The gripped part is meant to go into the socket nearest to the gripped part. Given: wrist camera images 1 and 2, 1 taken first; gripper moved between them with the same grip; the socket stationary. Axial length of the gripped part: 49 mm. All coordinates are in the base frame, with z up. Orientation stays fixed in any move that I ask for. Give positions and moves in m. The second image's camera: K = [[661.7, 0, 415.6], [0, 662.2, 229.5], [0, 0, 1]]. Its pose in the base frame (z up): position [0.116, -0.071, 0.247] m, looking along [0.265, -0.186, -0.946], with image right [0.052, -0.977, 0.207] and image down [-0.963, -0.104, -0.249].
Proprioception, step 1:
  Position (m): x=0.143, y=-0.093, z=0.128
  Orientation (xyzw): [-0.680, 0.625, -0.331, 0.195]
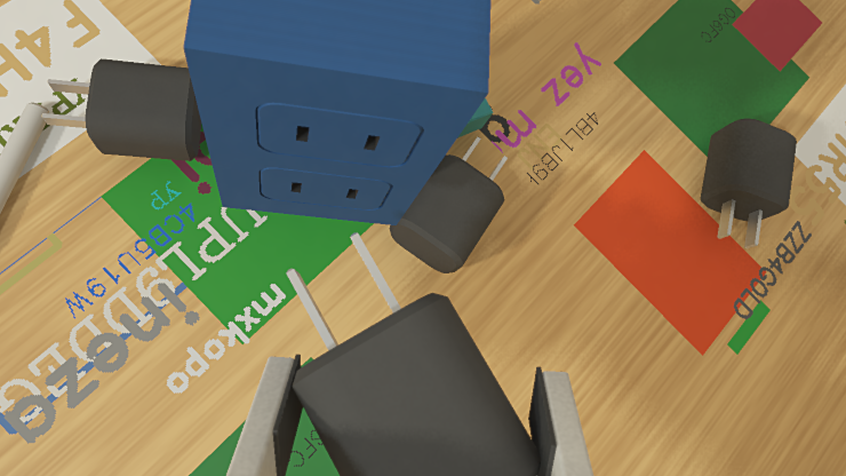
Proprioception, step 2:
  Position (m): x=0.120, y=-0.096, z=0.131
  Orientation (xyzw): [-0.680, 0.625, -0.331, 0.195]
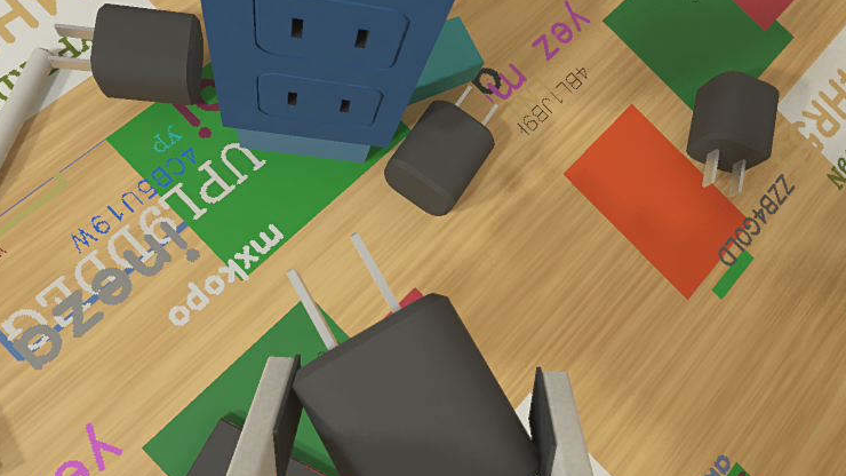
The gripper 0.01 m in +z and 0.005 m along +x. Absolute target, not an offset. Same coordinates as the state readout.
x=0.125, y=-0.096, z=0.141

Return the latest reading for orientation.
[-0.680, 0.625, -0.331, 0.195]

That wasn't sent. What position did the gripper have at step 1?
x=0.143, y=-0.093, z=0.128
